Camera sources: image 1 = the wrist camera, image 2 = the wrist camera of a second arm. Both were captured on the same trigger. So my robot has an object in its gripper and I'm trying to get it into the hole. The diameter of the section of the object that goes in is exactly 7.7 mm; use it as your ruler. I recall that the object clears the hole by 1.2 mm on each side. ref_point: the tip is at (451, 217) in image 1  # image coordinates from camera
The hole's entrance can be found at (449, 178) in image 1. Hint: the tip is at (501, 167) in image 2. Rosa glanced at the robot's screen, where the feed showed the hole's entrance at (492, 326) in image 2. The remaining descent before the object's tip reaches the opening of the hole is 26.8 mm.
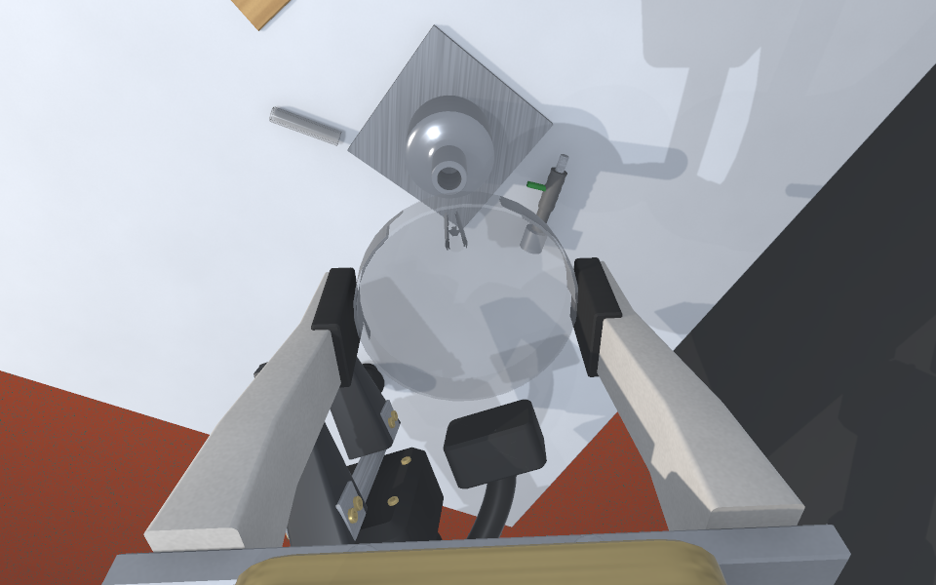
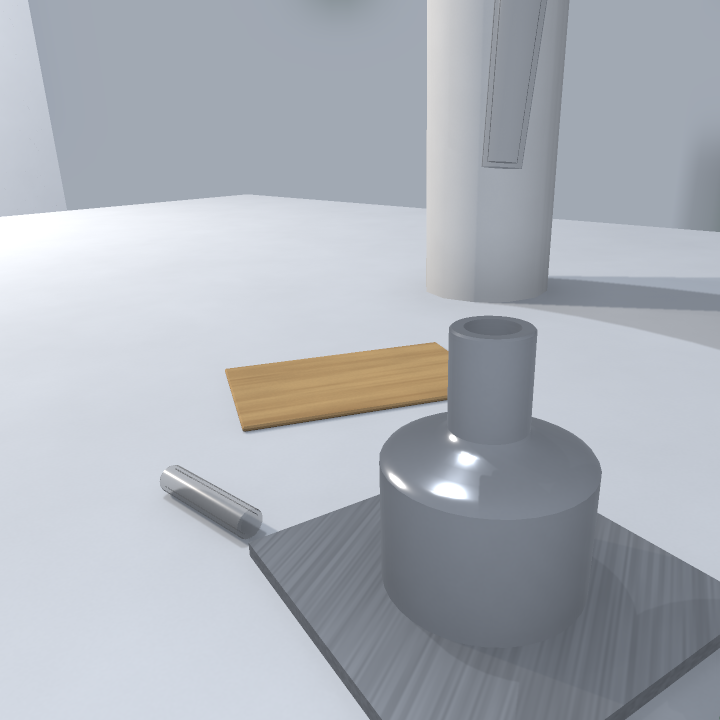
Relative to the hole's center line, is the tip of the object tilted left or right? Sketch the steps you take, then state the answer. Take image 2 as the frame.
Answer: Tip at (501, 167)
20 mm back along its center line: (517, 23)
If it were straight, that would be at (508, 21)
The difference has a component of 10.2 px right
At about 7.14 px/mm, that's 10.2 / 7.14 = 1.4 mm
Its back end leans asin(1.4 / 20) = 4° that way, so its tip points left
Answer: left
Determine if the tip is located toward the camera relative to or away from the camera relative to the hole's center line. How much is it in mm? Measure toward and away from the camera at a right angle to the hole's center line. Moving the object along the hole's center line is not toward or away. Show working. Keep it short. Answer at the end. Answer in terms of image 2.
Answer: Image 2: tip at (501, 167), hole at (492, 326)
Image 1: tip at (451, 217), hole at (449, 178)
Let g be the gap along the axis, d the offset away from image 2's camera, and s the offset to the right in image 2
s ≈ 0.3 mm
In image 2 it looks 24.4 mm out along the axis: 0.96 g + 0.28 d = 24.4
In image 1 it looks 14.4 mm out along the axis: 0.38 g - 0.91 d - 0.15 s = 14.4
Solving: g = 26.8 mm, d = -4.7 mm
Answer: 4.7 mm toward
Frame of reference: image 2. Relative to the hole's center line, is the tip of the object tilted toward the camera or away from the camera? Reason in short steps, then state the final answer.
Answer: Tip at (501, 167)
20 mm back along its center line: (517, 23)
If it were straight, that would be at (508, 21)
The difference has a component of 2.1 px away from the camera
At about 1.15 px/mm, that's 2.1 / 1.15 = 1.8 mm
Its back end leans asin(1.8 / 20) = 5° that way, so its tip points toward the camera
Answer: toward
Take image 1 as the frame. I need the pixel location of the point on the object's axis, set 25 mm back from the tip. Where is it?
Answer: (456, 242)
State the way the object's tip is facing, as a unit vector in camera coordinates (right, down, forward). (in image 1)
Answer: [-0.08, -0.46, 0.88]
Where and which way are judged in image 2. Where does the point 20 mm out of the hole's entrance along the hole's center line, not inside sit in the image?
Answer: (497, 209)
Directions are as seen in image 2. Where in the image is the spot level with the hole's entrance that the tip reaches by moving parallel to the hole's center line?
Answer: (494, 334)
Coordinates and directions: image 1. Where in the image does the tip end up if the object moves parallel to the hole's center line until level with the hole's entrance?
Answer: (451, 189)
